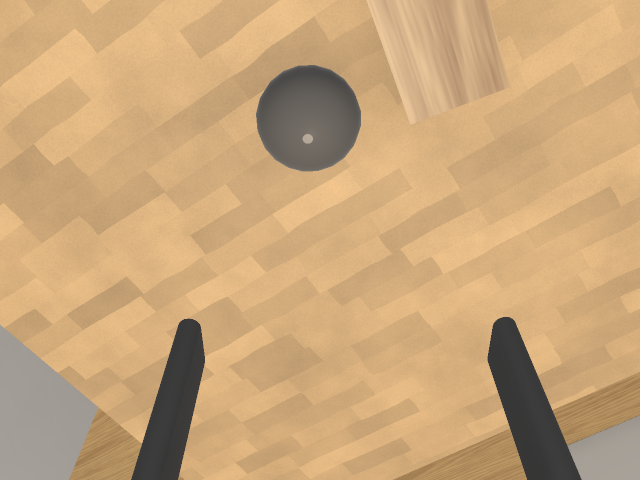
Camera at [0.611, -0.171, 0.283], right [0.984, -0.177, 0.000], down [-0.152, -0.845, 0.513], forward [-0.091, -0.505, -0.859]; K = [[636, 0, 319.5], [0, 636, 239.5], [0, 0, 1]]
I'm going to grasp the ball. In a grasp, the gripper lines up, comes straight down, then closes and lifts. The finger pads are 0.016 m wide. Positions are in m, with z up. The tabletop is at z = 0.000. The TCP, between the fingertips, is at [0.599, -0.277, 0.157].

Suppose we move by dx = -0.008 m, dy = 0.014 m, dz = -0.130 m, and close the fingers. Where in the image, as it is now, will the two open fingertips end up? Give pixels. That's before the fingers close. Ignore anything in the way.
[225, 118] and [398, 117]

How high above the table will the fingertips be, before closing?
0.026 m

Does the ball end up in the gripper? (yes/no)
yes

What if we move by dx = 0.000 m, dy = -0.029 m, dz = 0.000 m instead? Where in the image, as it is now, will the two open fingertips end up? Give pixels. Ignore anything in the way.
[231, 421] and [493, 420]
